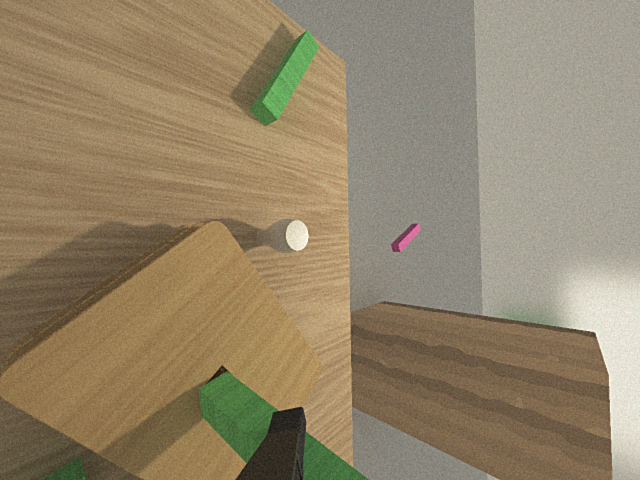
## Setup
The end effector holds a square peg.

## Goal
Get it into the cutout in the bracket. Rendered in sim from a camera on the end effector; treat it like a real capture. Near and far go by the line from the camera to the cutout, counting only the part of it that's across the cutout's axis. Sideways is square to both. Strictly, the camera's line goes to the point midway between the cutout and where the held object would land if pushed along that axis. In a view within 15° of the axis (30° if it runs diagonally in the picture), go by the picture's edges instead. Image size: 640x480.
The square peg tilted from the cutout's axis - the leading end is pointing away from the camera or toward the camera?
Toward

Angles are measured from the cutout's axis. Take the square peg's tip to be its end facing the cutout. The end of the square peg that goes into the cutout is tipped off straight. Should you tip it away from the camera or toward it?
away

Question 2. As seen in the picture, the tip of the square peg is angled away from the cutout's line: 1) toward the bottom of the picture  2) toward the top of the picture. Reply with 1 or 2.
2

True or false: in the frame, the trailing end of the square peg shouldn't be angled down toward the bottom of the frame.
True

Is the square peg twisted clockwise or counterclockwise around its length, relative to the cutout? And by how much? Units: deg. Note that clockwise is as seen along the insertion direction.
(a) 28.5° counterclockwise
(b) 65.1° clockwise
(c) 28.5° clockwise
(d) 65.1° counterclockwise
c

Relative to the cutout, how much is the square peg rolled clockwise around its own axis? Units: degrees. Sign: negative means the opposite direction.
28.5

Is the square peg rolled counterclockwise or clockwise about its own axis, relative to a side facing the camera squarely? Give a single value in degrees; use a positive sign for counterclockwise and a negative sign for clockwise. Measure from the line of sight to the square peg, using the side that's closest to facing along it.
-29.1
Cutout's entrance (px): [219, 386]
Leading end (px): [214, 392]
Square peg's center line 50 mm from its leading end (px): [284, 455]
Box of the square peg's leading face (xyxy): [198, 371, 229, 415]
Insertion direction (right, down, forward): [-0.73, 0.03, 0.68]
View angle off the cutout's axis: 36.2°
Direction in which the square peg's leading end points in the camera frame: [-0.78, -0.14, 0.60]
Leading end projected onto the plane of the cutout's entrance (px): [213, 391]
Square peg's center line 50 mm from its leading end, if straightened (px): [276, 442]
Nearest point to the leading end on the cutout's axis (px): [221, 388]
